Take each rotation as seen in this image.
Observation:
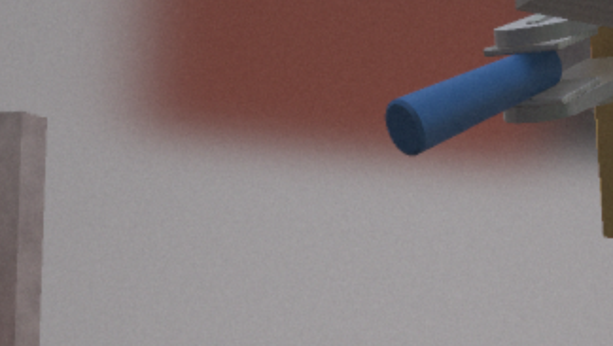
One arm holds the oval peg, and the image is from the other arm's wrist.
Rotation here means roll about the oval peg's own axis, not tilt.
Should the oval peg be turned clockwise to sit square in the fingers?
yes
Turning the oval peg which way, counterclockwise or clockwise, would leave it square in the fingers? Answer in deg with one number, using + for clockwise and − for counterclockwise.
16
